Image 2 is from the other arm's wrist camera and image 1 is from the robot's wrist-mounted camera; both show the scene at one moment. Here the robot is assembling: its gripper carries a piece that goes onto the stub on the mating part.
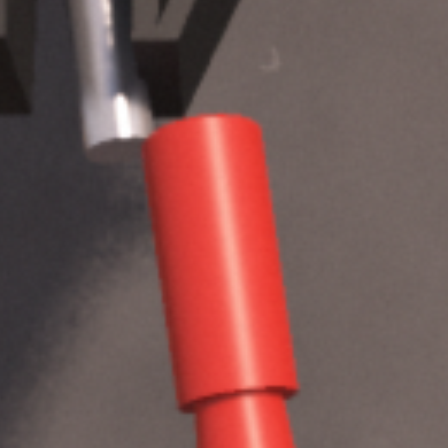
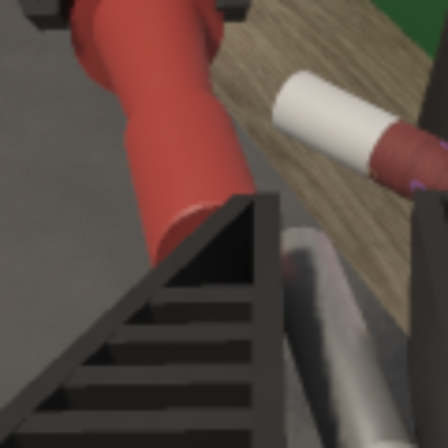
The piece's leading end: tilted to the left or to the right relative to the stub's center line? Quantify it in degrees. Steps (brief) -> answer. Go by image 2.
Leading end at (214, 258)
50 mm back along its center line: (150, 39)
If it were straight, that would be at (151, 35)
The difference has a component of 1.7 px to the left
At about 8.77 px/mm, that's 1.7 / 8.77 = 0.2 mm
Its back end leans asin(0.2 / 50) = 0° that way
Final answer: 0°

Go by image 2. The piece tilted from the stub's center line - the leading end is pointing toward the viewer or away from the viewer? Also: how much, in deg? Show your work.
Leading end at (214, 258)
50 mm back along its center line: (150, 39)
If it were straight, that would be at (151, 35)
The difference has a component of 2.9 px away from the viewer
At about 8.1 px/mm, that's 2.9 / 8.1 = 0.4 mm
Its back end leans asin(0.4 / 50) = 0° that way
Final answer: 0°

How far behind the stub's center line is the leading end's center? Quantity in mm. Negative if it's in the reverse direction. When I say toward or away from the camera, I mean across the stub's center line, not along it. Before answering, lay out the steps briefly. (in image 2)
Image 2: leading end at (214, 258), stub at (298, 258)
Image 1: leading end at (200, 137), stub at (120, 150)
Let g be the gap along the axis, d the offset away from image 2's camera, and s the offset to the right in image 2
s ≈ -7.0 mm
In image 2 it looks 2.6 mm out along the axis: 0.54 g - 0.84 d - 0.04 s = 2.6
In image 1 it looks -0.2 mm out along the axis: 0.94 g + 0.33 d - 0.08 s = -0.2
Solving: g = 0.1 mm, d = -2.7 mm
Final answer: -2.7
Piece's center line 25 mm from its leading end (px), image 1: (239, 410)
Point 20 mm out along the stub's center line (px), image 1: (151, 367)
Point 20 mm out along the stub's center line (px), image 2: (260, 155)
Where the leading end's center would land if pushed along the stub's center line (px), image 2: (215, 259)
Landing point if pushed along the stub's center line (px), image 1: (200, 135)
